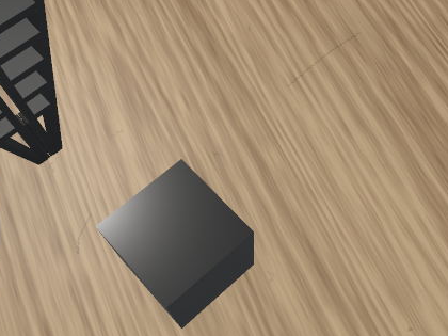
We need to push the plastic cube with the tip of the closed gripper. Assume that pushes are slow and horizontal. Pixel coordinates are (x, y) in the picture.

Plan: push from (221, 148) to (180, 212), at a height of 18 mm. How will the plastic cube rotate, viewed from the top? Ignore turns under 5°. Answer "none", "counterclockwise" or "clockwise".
counterclockwise
